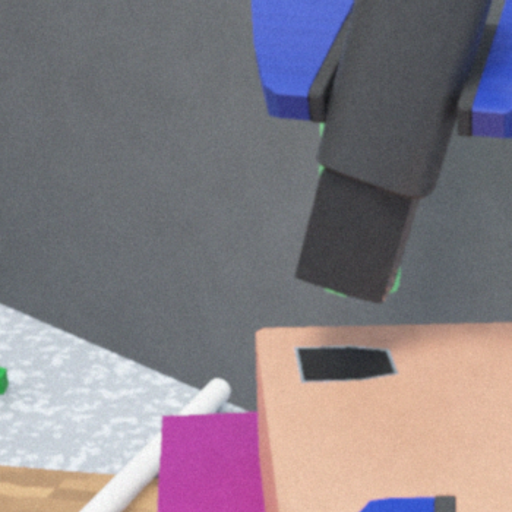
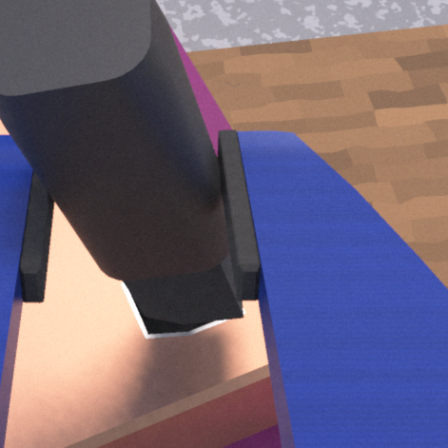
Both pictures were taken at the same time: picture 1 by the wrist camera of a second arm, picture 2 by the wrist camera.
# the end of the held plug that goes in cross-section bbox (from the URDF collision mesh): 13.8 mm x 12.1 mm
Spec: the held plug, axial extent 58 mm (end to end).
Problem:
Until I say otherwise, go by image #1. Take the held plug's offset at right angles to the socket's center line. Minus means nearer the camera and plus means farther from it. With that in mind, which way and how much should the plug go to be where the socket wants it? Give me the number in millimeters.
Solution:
-4.8 mm
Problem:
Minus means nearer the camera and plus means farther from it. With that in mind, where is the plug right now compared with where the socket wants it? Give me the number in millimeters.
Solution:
+4.8 mm
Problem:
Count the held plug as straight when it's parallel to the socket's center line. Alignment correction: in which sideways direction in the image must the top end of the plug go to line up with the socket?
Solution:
Left
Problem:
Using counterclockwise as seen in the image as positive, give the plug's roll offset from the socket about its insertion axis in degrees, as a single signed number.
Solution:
-22
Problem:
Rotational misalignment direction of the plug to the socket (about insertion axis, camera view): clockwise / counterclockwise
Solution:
clockwise
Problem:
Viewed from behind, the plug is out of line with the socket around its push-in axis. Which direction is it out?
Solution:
Clockwise
